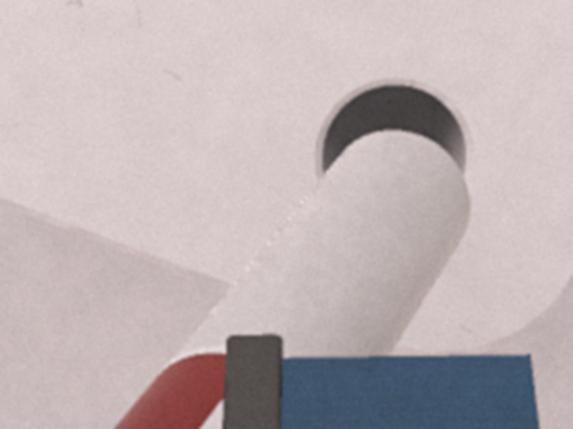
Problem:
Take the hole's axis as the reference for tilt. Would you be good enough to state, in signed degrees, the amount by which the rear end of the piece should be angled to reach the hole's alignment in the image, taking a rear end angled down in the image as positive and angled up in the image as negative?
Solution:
-9°
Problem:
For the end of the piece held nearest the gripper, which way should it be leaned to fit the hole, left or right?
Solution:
right
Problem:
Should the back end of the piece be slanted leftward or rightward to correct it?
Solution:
It should be slanted rightward.
